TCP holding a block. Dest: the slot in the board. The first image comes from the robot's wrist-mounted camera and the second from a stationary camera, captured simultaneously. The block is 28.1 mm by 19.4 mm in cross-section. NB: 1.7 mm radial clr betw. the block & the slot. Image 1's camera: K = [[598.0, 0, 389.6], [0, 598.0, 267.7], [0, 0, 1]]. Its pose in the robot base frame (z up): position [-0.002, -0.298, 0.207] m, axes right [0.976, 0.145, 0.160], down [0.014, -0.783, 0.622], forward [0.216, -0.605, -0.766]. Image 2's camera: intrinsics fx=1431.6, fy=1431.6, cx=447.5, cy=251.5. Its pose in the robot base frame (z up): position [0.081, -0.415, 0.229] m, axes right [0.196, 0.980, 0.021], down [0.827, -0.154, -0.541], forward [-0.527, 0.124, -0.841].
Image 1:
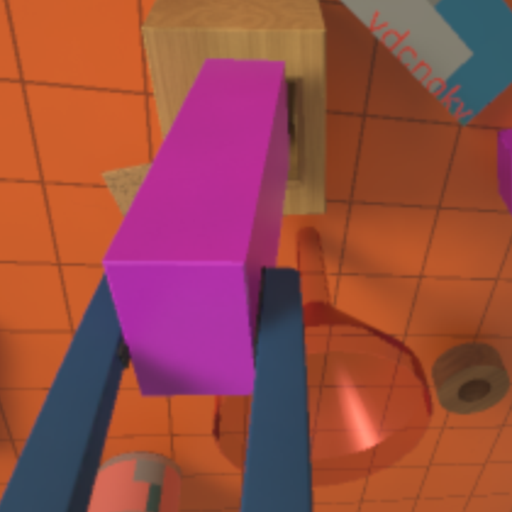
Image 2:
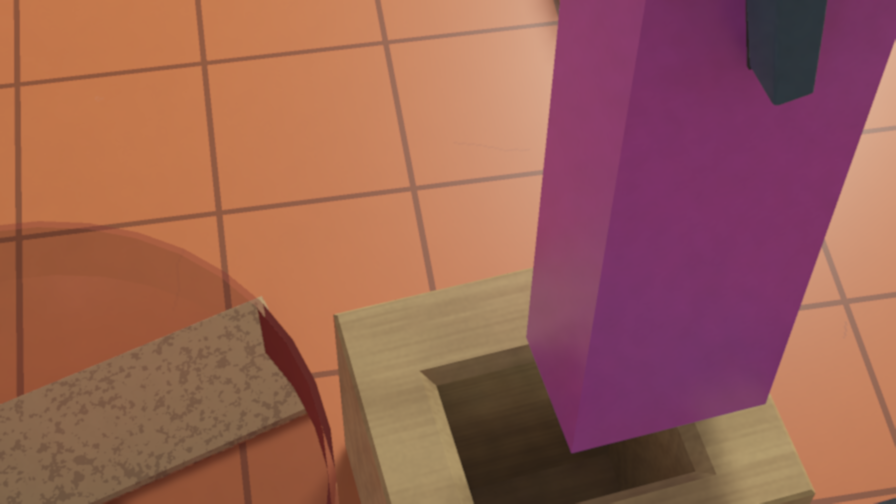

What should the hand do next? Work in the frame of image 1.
Swing the block's rear end 5° right, pivoting on its tip. Move the block 2 mm right and 11 mm away from the camera. Then slide it straight in.

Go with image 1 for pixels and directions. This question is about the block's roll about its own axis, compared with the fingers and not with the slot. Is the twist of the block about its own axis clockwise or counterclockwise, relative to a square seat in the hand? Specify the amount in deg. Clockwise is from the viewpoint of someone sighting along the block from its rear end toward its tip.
0°
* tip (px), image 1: (250, 112)
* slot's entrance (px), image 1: (257, 137)
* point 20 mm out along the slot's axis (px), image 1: (257, 172)
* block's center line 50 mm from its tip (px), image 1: (222, 213)
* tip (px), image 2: (643, 371)
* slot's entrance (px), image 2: (565, 421)
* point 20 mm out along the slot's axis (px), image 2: (578, 353)
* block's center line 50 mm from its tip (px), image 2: (698, 125)
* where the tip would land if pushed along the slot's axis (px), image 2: (636, 396)
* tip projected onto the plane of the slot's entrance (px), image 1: (251, 100)

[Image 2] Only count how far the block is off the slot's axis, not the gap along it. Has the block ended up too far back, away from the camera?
Yes

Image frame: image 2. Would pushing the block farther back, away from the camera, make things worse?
Yes

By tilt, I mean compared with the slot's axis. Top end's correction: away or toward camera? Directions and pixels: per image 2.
toward

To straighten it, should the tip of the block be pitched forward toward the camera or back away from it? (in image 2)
The tip should be pitched back away from the camera.

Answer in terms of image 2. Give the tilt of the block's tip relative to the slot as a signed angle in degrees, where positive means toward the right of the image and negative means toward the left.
+2°

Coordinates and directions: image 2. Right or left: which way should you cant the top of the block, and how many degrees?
Right, 2 degrees
